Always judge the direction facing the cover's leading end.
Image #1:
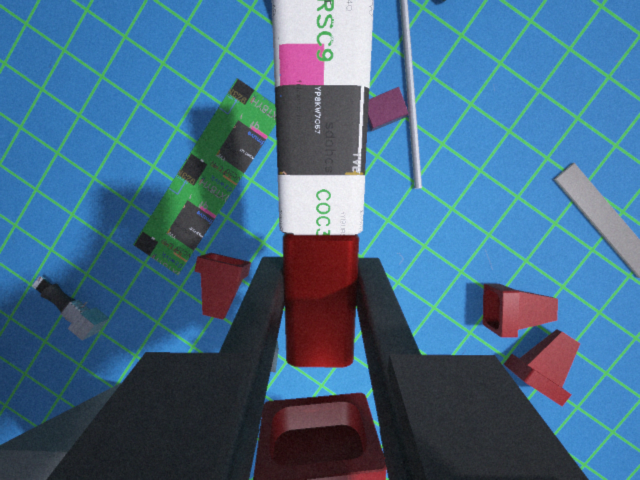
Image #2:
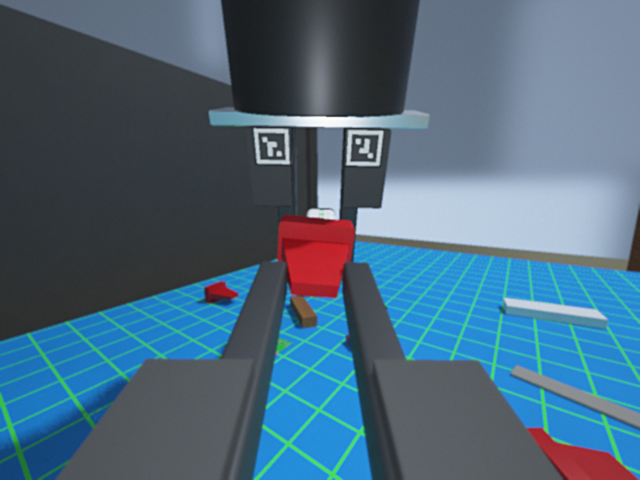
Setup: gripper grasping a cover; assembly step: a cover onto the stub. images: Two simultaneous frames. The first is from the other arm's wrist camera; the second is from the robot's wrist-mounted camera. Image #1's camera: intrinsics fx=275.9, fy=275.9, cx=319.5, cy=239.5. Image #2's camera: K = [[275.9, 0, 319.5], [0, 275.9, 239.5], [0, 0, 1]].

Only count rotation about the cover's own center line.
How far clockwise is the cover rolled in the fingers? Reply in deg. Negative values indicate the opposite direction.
-5.0
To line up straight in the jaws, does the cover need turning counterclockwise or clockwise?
Clockwise
